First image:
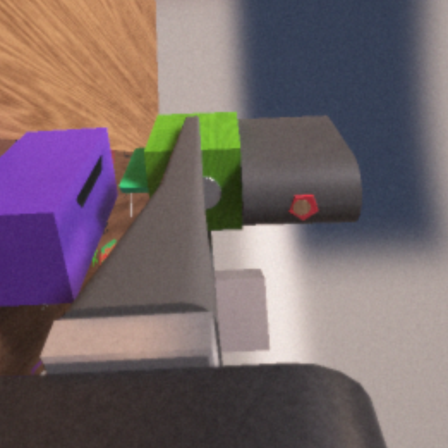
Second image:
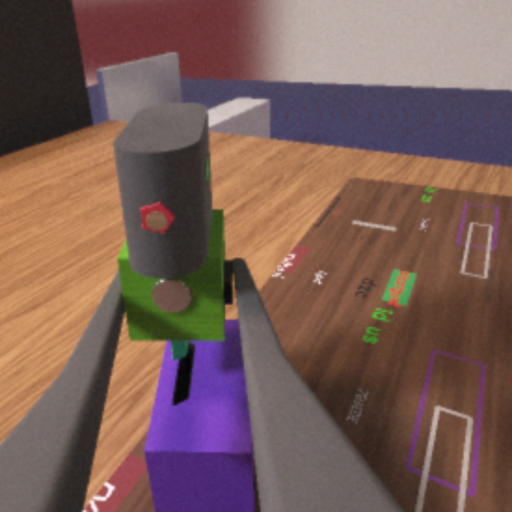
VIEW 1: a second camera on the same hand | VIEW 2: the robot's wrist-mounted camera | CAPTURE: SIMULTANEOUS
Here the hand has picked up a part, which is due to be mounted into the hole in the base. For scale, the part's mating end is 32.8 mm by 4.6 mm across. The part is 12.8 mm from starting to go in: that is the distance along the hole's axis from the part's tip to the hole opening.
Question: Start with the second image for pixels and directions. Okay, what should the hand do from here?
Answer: Move the part 1.2 mm left and 6.5 mm to the near side. Then push it straight in.
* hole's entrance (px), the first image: (91, 181)
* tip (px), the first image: (128, 170)
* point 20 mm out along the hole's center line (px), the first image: (143, 178)
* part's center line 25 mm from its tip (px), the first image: (191, 168)
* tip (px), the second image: (183, 331)
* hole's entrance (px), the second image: (185, 369)
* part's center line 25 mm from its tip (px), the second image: (179, 277)
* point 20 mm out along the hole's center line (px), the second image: (180, 328)
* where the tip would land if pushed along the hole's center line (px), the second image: (186, 357)
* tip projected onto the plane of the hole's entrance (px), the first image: (96, 172)
